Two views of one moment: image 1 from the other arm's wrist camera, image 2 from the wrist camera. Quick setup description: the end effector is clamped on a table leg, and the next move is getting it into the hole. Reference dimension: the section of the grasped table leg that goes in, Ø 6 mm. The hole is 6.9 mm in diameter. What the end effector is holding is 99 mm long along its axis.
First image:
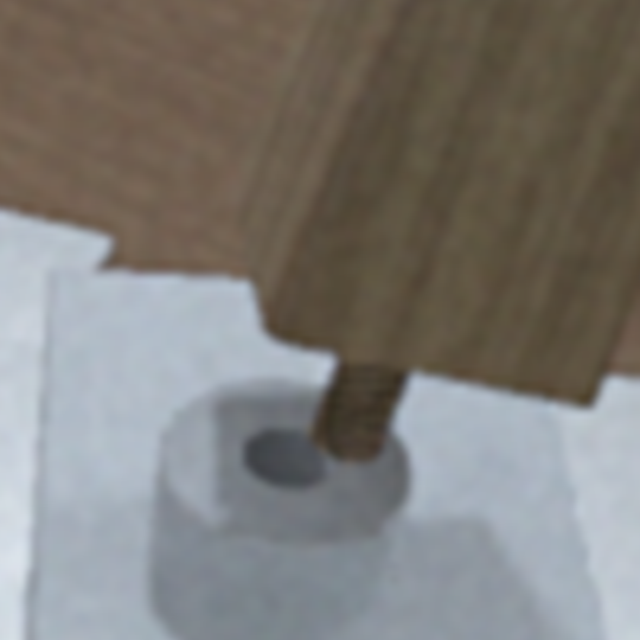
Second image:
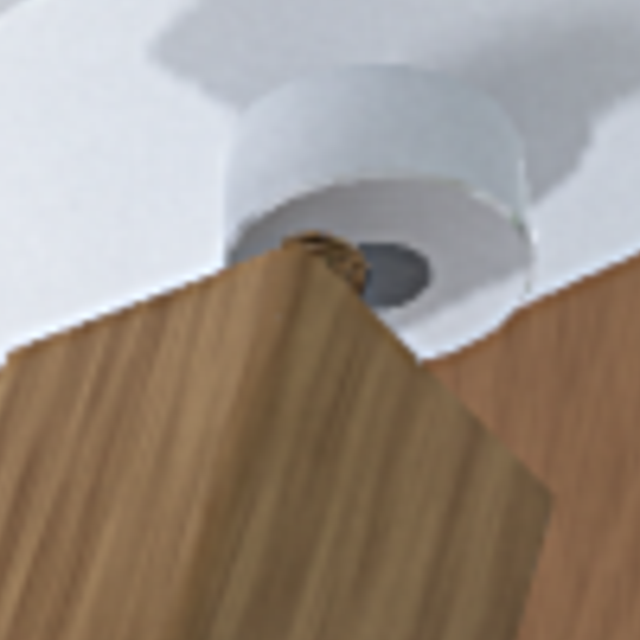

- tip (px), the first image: [342, 444]
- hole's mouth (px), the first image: [286, 458]
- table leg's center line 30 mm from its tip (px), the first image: [487, 86]
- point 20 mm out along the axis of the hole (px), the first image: [326, 249]
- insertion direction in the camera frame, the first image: [-0.02, 0.73, 0.68]
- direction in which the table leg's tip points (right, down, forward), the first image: [-0.22, 0.82, 0.53]
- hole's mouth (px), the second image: [376, 276]
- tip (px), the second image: [322, 261]
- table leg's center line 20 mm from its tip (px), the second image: [243, 520]
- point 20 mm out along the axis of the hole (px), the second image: [395, 550]
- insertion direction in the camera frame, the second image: [0.08, -0.76, 0.65]
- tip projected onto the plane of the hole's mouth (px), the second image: [321, 250]
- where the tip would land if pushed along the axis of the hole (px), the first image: [340, 452]

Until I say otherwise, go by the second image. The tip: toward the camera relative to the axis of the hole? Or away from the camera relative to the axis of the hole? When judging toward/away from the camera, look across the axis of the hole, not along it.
toward

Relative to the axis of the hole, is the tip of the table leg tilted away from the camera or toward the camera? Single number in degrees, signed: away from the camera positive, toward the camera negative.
3

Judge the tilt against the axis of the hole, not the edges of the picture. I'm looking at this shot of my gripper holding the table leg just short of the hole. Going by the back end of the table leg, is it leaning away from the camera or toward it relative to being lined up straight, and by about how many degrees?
Toward the camera, 3°

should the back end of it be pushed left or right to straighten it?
right

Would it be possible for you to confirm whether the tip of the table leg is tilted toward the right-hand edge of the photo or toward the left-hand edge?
It is tilted toward the right-hand edge.
